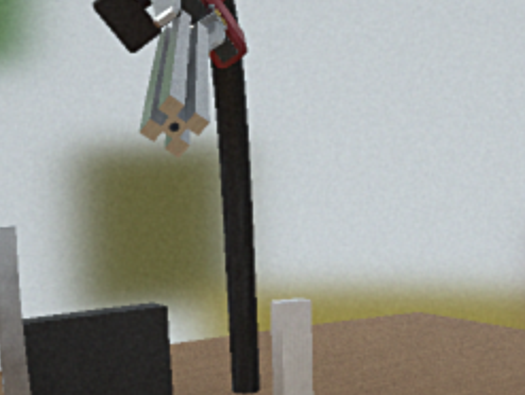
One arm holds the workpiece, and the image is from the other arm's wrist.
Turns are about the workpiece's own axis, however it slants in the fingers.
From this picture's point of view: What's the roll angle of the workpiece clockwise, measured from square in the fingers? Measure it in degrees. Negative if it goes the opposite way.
-16
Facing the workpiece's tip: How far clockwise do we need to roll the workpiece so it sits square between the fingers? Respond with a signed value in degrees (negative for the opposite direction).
16
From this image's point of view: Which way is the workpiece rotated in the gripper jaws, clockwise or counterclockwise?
counterclockwise
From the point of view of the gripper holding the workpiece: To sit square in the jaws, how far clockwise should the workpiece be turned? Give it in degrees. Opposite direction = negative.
-16
